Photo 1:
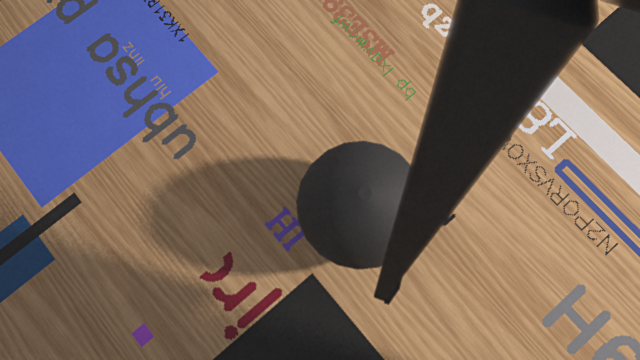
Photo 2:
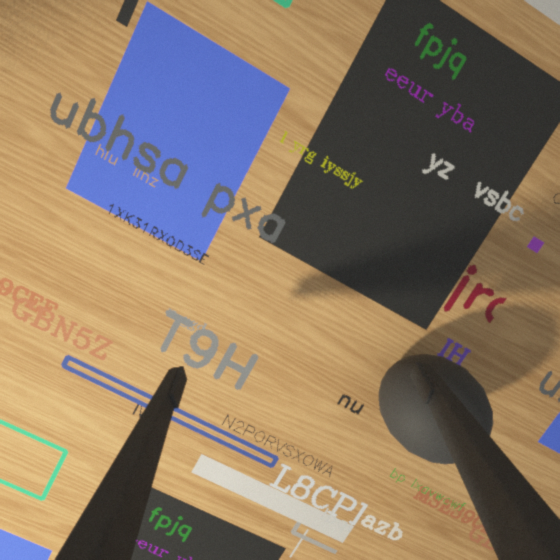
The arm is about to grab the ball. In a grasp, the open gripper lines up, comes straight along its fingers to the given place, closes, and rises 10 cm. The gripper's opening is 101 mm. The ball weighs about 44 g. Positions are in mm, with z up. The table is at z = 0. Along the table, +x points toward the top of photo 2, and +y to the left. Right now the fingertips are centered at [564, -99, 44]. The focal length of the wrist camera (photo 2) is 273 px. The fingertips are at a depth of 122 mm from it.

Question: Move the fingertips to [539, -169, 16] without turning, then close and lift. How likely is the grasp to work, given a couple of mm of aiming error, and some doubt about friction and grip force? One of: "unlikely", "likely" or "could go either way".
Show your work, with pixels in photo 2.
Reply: Open fingertips: [328, 389] and [505, 386]
Their height above the table: 16 mm
Way in: clear.
The fingers overlap it by 37 mm from their tips.
Width at the pads: 52 mm
Once gripped, the pads press on it head-on.
Weight: about 44 g
Center of mass: [430, 404]
The pads can hold that.
Answer: likely
